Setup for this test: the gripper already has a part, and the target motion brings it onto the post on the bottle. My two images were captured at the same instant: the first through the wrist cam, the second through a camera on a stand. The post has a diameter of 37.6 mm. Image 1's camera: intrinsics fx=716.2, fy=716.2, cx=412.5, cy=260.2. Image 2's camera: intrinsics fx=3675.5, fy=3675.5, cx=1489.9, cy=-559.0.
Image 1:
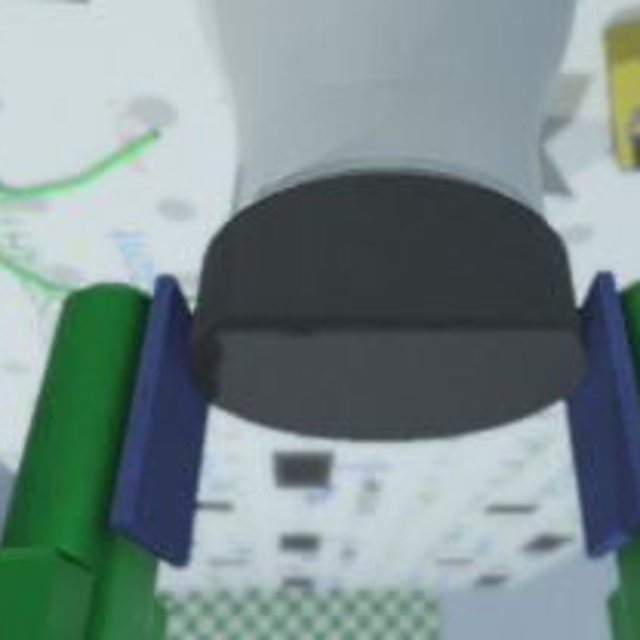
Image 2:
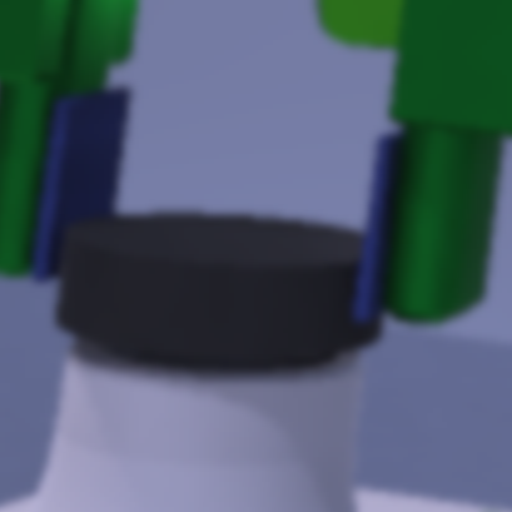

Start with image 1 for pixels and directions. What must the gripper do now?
It's lined up and straight, so push it straight on.

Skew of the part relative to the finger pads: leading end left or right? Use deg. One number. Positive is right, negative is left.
0.1
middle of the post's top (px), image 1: (389, 265)
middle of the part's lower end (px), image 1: (387, 285)
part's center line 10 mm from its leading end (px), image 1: (388, 365)
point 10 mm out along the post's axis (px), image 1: (389, 343)
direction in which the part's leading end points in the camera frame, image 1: [-0.02, -0.85, 0.53]
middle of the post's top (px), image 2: (219, 348)
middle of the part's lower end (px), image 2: (220, 328)
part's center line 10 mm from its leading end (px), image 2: (230, 252)
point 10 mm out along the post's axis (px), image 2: (229, 272)
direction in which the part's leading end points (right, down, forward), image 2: [-0.10, 0.99, -0.08]
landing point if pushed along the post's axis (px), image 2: (217, 348)
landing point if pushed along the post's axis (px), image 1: (387, 266)
